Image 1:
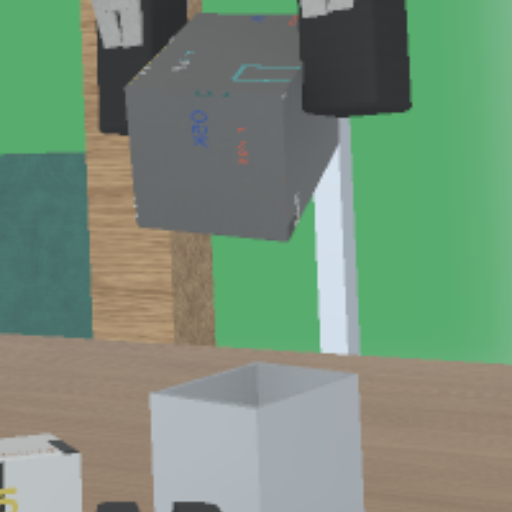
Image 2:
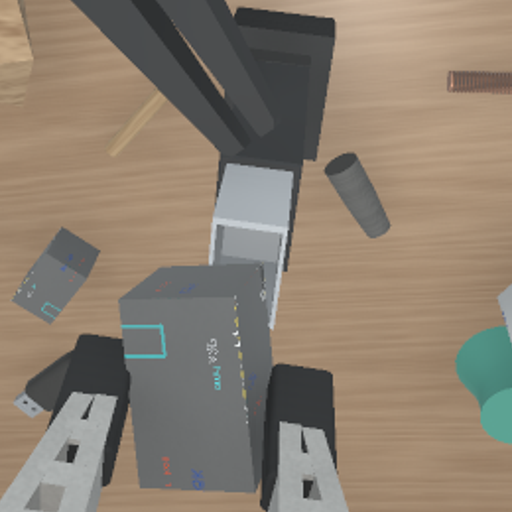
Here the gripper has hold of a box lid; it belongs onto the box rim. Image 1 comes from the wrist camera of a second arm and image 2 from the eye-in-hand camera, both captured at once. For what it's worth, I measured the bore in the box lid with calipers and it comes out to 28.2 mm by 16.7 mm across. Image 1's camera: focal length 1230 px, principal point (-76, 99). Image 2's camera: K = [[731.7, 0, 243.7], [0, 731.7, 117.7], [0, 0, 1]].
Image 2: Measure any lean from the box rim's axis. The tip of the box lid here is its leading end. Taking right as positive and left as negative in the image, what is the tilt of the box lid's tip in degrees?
11°

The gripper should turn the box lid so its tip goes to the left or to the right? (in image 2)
So the tip goes to the left.

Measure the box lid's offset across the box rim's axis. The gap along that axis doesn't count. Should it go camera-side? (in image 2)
No.

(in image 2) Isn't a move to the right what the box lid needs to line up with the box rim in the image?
Yes

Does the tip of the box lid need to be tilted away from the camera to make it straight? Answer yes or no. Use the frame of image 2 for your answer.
no

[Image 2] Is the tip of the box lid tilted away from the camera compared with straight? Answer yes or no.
yes

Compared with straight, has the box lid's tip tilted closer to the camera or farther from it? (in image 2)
Farther from the camera.

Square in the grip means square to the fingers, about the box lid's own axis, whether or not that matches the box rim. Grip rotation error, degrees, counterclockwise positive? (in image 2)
+15°

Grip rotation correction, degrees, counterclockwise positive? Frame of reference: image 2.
-15°

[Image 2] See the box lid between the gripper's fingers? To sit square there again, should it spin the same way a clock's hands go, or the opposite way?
It should spin the same way as a clock's hands, by 15°.

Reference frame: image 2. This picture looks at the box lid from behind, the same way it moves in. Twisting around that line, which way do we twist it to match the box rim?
Clockwise.

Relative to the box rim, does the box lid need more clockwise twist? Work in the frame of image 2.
Yes.

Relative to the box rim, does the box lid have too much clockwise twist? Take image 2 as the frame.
No.
